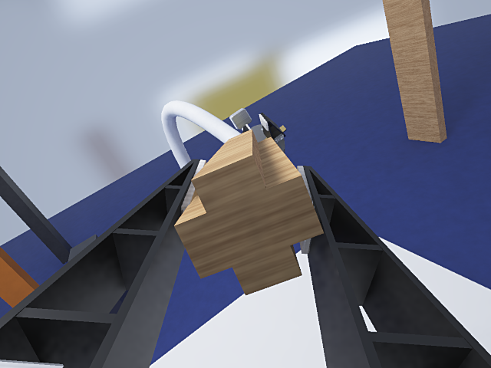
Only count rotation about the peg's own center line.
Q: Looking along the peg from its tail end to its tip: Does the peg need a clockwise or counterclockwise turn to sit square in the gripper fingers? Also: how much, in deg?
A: 26° clockwise
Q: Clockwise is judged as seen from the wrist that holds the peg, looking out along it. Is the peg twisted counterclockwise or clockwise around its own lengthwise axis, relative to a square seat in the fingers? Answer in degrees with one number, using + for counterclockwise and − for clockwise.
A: 26
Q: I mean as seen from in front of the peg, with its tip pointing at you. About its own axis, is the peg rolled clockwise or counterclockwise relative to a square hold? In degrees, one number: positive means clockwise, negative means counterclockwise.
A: 26
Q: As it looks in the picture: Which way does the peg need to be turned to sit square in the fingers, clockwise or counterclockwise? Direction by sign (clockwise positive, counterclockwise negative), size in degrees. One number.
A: 26
